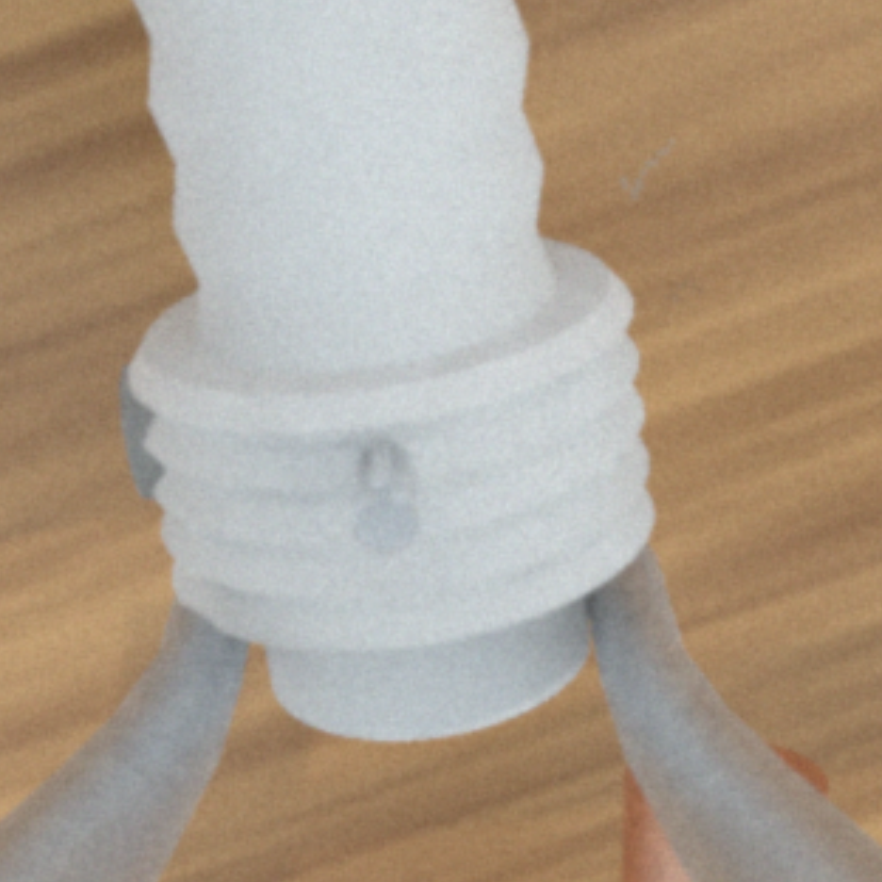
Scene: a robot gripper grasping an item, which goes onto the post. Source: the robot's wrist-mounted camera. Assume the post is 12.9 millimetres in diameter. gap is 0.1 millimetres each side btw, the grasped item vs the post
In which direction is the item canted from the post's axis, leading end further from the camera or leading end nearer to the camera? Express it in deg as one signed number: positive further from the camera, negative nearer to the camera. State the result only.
+6
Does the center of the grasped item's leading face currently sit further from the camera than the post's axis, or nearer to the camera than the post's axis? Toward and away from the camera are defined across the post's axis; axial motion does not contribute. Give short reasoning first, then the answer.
Leading end at (431, 661), post at (725, 777)
Gap along the axis ≈ 6.3 mm
Pushed straight on, it lands at (431, 751)
Its miss has a component of 19.1 px further from the camera
Scale that way ≈ 6.41 px/mm
Offset = 19.1 / 6.41 = 3.0 mm
=> further
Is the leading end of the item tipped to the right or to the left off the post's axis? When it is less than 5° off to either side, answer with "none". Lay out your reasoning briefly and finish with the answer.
Leading end at (431, 661)
30 mm back along its center line: (359, 205)
If it were straight, that would be at (428, 188)
The difference has a component of 63.9 px to the left
At about 17.07 px/mm, that's 63.9 / 17.07 = 3.7 mm
Its tail end leans asin(3.7 / 30) = 7° that way, so its leading end points to the right
=> right
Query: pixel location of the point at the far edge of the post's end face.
(720, 737)
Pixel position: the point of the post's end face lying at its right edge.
(828, 780)
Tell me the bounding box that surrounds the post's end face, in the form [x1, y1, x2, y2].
[624, 737, 828, 822]
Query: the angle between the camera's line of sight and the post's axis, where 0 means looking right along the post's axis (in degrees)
65°
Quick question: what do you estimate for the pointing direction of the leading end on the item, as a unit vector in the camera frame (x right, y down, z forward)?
[0.14, 0.87, 0.47]
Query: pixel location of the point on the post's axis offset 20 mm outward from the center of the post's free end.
(741, 475)
